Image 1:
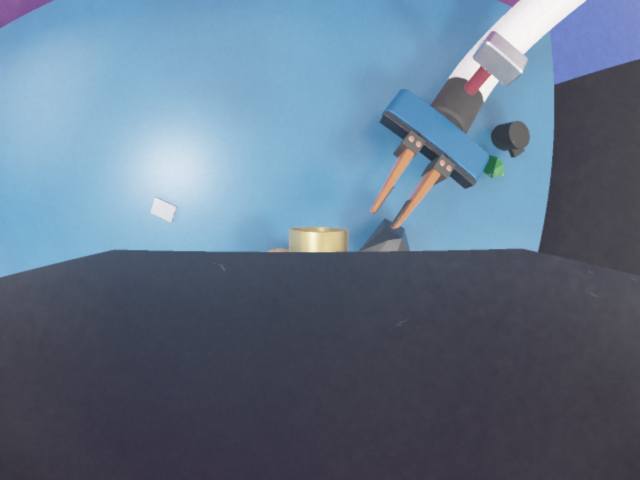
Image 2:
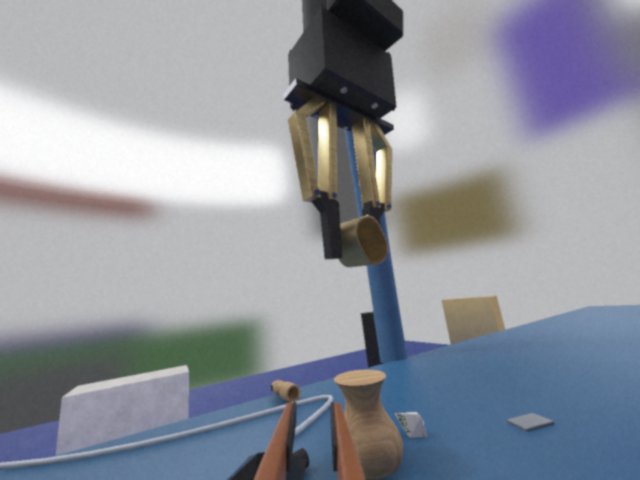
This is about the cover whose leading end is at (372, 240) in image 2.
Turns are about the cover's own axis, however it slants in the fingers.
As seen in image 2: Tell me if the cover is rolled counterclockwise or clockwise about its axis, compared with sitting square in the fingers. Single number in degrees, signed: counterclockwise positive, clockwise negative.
31
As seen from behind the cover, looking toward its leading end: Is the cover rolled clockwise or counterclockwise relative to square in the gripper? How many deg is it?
clockwise, 31°
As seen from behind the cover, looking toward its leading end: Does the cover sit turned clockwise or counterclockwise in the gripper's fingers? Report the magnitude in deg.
clockwise, 31°
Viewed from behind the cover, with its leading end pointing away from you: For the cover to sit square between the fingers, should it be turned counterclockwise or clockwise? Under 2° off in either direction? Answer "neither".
counterclockwise
